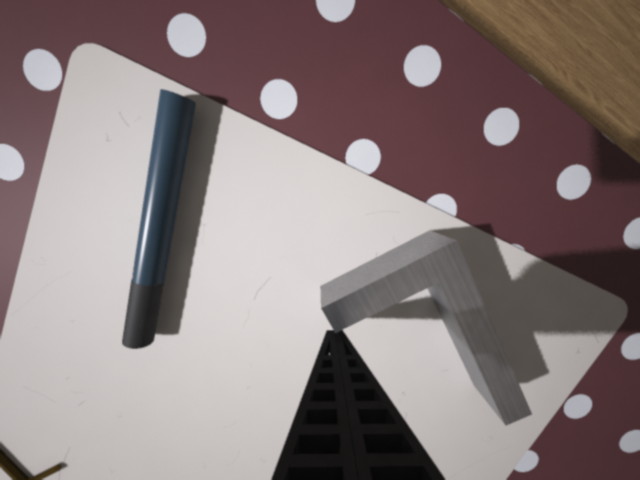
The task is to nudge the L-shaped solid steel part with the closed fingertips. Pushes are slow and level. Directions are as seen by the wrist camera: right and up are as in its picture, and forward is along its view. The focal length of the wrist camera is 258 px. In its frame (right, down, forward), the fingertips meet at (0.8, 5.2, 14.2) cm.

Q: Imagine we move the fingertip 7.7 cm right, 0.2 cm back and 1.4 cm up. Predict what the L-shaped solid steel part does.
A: It slides along with almost no turn.
